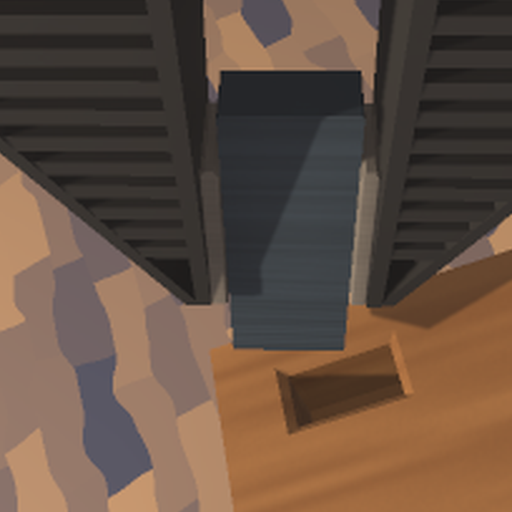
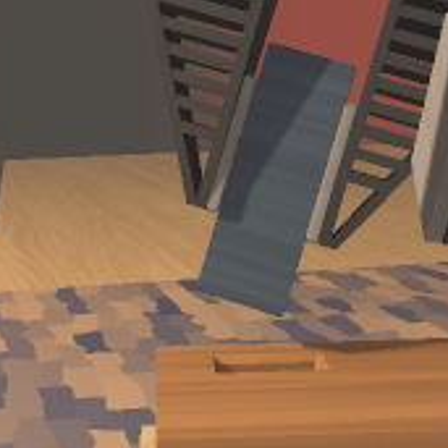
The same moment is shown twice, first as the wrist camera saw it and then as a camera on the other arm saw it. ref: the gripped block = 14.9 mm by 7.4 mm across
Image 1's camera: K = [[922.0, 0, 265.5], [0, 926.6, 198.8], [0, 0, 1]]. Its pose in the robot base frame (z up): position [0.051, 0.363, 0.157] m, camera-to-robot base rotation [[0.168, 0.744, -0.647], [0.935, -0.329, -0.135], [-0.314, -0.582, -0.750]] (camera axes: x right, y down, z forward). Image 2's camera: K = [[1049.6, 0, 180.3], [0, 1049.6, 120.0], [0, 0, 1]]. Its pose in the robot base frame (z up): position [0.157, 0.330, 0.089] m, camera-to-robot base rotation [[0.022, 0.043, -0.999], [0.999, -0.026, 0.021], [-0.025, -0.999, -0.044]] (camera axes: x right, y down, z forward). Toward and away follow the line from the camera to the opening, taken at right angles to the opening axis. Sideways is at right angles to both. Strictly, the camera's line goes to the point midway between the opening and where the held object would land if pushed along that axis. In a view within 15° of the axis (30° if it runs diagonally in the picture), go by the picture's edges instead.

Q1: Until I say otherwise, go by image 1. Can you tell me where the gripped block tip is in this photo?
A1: [288, 327]

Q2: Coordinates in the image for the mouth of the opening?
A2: [342, 381]

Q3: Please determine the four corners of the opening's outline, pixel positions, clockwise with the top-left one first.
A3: [284, 372], [387, 339], [402, 389], [295, 424]

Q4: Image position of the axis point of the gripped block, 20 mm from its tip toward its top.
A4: [289, 234]

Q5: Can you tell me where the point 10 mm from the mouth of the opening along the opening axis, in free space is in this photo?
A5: [323, 348]

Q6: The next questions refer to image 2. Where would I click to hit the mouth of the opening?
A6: [269, 362]

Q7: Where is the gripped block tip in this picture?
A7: [240, 300]

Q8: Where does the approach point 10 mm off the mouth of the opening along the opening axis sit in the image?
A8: [268, 301]

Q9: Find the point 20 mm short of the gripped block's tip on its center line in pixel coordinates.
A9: [274, 186]

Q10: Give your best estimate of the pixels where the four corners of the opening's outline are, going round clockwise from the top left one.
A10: [220, 357], [313, 354], [321, 367], [223, 370]

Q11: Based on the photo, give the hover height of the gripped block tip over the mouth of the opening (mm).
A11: 9

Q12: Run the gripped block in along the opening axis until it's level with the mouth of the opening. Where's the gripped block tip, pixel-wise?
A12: [241, 354]

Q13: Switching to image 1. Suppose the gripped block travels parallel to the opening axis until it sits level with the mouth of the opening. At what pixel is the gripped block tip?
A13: [307, 358]

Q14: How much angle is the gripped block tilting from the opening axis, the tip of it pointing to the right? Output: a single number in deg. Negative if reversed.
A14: -17.4

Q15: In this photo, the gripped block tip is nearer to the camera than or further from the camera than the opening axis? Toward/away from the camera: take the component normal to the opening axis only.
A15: further

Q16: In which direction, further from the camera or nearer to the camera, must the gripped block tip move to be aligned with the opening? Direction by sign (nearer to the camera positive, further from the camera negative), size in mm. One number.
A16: 6

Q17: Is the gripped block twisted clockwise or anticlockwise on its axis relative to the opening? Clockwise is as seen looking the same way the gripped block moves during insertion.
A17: clockwise

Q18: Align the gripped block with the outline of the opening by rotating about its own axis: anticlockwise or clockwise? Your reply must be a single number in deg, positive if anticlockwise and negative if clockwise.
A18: 10.9

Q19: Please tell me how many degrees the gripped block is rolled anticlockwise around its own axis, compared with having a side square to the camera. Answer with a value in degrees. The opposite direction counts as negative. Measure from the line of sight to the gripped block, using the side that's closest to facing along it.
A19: 0.0
